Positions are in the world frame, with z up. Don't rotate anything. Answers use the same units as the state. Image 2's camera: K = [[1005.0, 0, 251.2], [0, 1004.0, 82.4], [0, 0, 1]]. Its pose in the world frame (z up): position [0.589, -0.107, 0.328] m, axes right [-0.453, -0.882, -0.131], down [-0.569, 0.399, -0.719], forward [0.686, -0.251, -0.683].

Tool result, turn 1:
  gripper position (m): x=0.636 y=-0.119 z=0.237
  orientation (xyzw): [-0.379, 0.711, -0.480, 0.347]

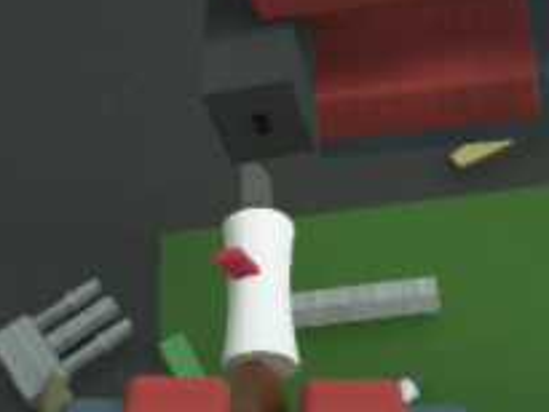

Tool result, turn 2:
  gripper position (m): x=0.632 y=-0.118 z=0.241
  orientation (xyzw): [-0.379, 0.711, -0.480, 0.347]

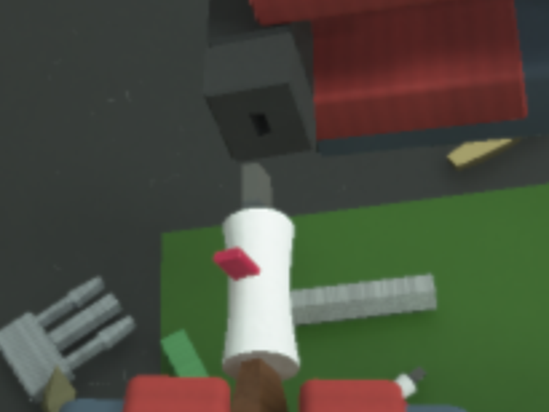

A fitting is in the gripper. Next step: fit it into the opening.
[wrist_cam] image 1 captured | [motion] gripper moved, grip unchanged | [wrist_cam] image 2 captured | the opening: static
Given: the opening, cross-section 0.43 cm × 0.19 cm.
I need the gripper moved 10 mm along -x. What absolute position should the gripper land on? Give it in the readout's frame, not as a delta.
x=0.622 y=-0.118 z=0.241
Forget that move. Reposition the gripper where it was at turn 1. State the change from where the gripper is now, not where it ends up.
x=0.004 y=-0.001 z=-0.004
